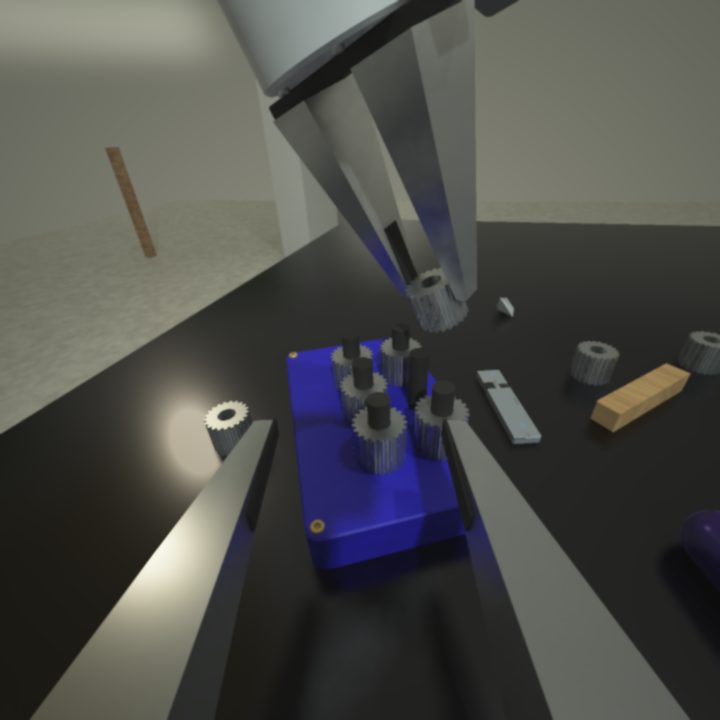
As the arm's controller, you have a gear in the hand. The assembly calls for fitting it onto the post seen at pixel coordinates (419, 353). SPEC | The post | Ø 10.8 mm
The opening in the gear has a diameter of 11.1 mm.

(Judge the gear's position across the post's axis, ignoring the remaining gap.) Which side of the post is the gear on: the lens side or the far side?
the far side

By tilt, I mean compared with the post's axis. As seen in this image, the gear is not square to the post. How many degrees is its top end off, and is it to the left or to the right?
20.9 degrees, to the left

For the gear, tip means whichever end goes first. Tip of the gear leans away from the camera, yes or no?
Yes

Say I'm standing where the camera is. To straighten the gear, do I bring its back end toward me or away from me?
Away

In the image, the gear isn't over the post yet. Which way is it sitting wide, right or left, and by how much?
Right, 11.4 mm

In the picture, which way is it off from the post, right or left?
right
